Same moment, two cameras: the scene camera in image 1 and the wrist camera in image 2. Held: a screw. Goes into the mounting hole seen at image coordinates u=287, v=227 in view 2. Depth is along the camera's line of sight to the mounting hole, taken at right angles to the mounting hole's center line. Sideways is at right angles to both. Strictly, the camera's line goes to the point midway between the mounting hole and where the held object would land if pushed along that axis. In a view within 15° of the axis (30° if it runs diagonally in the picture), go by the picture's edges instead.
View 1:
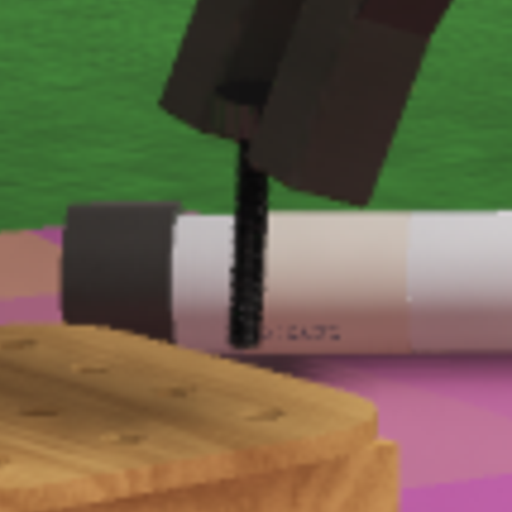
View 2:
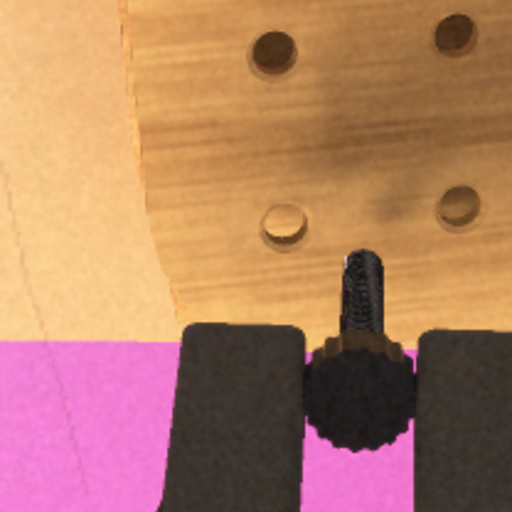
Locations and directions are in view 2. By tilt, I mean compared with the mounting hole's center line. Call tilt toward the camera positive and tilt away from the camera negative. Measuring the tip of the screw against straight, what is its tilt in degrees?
-5.2°
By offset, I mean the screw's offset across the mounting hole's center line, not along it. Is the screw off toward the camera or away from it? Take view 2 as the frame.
away
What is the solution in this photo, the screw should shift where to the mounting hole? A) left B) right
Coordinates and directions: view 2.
A
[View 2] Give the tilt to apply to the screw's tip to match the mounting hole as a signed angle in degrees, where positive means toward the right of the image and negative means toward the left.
-9.7°
